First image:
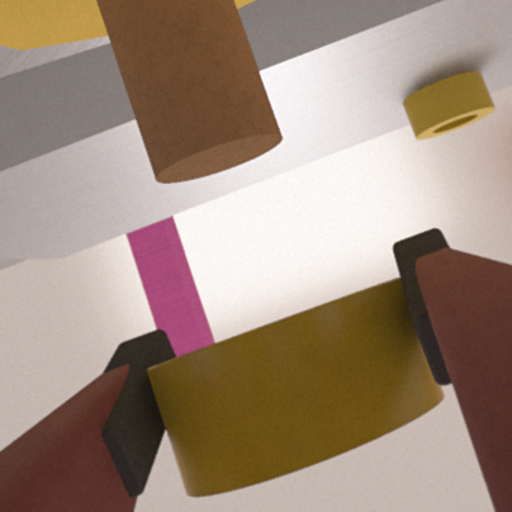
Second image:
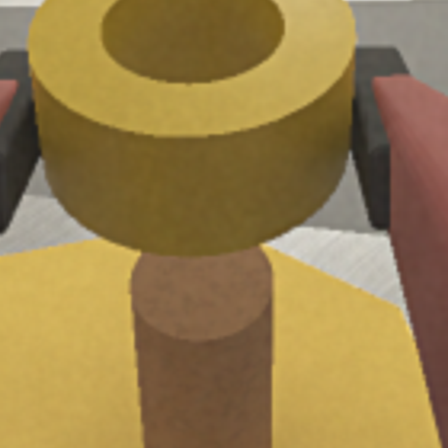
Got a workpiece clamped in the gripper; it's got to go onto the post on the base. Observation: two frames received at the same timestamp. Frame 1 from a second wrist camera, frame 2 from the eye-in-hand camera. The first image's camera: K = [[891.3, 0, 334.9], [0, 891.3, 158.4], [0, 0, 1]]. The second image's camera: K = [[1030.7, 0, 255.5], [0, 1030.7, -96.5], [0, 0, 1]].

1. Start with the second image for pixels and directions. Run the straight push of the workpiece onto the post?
Yes. It's lined up and straight, so push it straight on.
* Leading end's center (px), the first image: (276,321)
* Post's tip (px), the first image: (220,159)
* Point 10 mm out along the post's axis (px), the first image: (242,223)
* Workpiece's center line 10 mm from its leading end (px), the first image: (299,390)
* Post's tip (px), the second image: (202,279)
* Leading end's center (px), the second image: (197,139)
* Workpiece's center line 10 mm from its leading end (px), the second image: (194,75)
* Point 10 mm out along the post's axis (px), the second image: (200,225)
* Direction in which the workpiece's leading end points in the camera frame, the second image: [0.00, 0.87, 0.49]
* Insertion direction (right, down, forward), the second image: [0.00, 0.87, 0.49]
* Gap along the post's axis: 25 mm
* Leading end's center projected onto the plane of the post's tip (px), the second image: (202,278)
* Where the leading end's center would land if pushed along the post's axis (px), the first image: (220,159)
